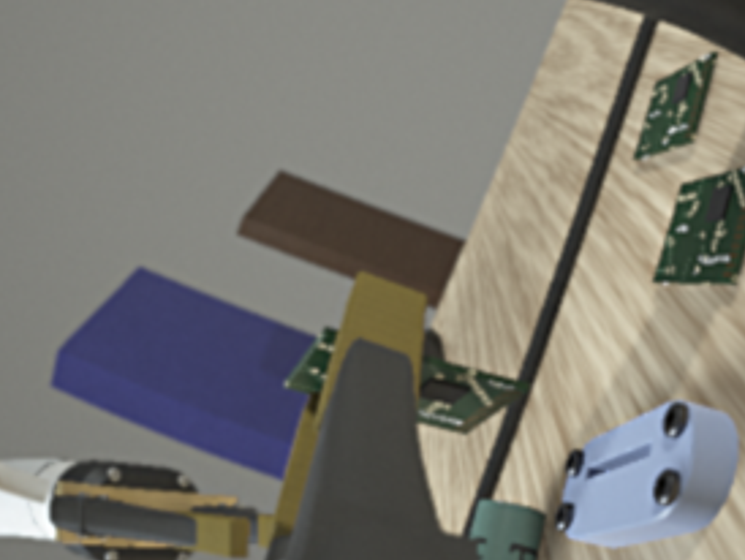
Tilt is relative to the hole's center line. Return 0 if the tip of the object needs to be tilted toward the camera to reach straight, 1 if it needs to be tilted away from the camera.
0

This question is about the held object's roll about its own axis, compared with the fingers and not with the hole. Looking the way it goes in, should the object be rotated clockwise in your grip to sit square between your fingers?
No

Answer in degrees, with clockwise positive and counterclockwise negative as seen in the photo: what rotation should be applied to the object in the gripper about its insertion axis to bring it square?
-26°

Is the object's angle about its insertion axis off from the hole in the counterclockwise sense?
Yes.

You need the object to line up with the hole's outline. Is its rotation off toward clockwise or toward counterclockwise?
It's off toward counterclockwise.

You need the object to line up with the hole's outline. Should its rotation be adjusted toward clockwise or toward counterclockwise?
It should be adjusted toward clockwise.

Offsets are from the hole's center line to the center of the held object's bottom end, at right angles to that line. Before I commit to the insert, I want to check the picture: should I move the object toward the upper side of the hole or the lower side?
Move it toward the lower side in the picture.

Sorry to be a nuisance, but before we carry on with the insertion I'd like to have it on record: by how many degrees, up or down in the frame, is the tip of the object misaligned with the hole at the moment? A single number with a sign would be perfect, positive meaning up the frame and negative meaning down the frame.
+4°

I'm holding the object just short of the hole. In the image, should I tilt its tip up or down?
Down

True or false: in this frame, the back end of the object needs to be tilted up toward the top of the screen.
True
